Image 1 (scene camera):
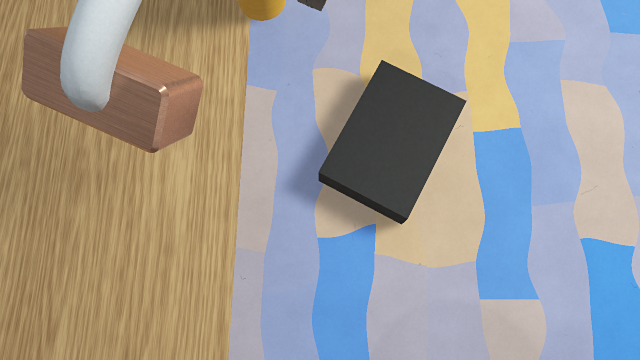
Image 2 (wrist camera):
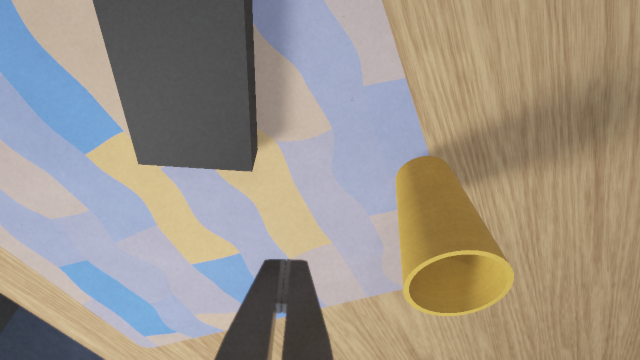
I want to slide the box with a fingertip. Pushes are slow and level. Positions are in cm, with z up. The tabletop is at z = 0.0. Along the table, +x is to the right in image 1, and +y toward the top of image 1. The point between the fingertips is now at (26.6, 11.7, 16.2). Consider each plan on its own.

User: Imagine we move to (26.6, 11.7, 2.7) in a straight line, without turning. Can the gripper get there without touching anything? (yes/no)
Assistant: yes

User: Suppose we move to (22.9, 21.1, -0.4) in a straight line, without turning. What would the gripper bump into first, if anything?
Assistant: The cup

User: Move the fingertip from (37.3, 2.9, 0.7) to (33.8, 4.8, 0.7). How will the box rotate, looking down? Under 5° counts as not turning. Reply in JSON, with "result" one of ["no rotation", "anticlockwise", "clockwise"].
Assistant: {"result": "clockwise"}

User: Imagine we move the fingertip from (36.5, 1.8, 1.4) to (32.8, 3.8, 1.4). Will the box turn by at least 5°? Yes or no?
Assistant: Yes

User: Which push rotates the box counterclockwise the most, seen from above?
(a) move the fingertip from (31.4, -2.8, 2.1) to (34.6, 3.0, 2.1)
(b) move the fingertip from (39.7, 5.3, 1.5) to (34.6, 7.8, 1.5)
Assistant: (a)

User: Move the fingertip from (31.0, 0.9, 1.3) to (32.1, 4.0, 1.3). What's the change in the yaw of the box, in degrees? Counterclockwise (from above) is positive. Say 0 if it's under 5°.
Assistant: 0
